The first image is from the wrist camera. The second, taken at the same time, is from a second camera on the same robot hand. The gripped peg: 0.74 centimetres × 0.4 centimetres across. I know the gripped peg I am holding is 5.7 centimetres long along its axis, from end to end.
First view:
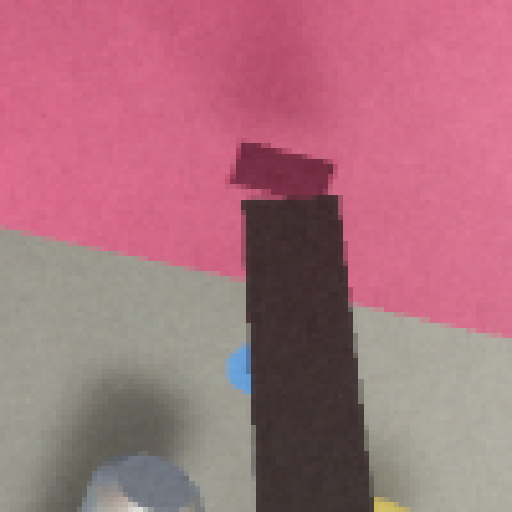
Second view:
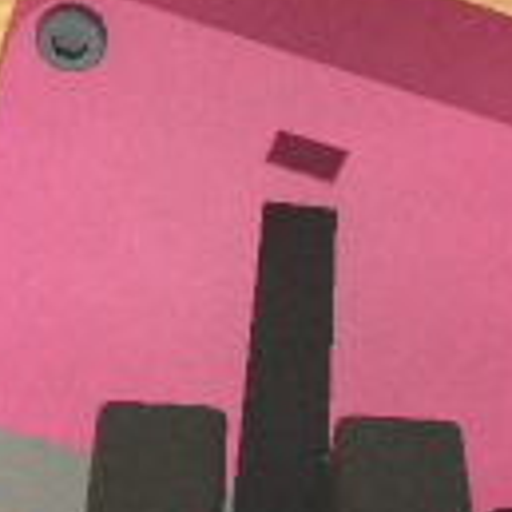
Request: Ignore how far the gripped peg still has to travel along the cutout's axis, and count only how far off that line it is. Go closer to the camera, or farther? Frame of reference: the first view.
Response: Farther.
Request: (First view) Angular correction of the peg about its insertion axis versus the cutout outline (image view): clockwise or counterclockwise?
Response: clockwise
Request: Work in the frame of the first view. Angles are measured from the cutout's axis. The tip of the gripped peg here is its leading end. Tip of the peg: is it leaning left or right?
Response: Left.
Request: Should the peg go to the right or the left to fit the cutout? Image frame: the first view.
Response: It should go to the left.
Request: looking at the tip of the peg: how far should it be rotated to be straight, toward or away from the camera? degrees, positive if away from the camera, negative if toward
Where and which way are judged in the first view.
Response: +2°
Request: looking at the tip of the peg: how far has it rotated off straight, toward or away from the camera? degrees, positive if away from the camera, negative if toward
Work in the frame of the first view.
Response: -2°
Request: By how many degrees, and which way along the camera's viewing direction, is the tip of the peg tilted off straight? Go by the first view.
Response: 2° toward the camera
